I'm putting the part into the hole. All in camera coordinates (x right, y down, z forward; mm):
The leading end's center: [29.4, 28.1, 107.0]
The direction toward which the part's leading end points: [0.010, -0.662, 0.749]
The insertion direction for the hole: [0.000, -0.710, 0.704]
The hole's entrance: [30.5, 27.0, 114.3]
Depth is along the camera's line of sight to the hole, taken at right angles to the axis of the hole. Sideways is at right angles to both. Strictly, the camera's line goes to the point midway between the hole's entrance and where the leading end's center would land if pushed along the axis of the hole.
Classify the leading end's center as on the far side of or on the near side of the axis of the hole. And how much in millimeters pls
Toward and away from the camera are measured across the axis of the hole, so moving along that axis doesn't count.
5 mm to the near side

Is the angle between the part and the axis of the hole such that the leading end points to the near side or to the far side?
far side

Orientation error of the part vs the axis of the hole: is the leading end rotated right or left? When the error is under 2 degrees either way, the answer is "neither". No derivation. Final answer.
neither
